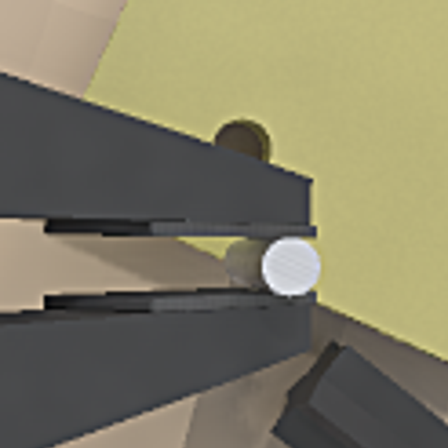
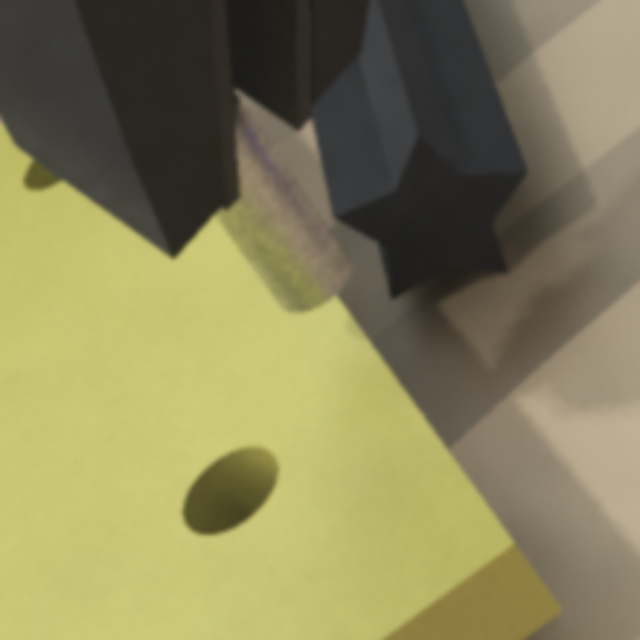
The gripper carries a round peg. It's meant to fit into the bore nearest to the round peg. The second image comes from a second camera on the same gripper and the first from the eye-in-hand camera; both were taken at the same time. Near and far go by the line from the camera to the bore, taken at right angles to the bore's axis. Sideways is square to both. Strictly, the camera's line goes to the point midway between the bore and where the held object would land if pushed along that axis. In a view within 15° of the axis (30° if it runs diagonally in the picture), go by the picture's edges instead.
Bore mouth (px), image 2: [230, 490]
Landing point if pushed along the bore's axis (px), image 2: [356, 340]
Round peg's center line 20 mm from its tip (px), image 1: [269, 264]
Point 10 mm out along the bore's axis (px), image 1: [255, 144]
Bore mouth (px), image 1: [242, 149]
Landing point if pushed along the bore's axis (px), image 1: [239, 260]
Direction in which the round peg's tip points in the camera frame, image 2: [0.47, 0.68, 0.56]
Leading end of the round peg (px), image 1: [247, 261]

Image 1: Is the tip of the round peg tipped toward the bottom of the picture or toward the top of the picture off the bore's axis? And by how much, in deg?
0°

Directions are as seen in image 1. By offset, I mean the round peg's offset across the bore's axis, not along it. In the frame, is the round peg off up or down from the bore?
down
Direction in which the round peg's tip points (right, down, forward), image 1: [-0.11, 0.00, 0.99]
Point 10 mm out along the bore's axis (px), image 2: [147, 390]
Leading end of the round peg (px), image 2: [313, 281]
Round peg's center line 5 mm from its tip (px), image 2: [277, 229]

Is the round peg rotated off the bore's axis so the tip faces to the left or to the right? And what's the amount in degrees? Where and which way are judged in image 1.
2° right

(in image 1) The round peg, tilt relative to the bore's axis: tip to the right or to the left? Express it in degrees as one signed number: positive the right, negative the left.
2

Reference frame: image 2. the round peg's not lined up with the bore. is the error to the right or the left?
to the right

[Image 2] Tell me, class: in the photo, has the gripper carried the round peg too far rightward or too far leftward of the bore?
It has carried it too far rightward.
